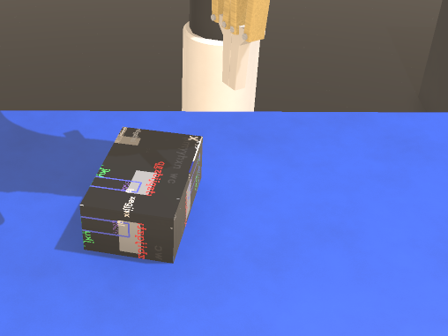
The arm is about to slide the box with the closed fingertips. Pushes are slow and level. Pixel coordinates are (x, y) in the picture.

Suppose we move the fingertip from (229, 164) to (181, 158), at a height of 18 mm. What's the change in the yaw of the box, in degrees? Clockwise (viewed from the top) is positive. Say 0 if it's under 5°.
-15
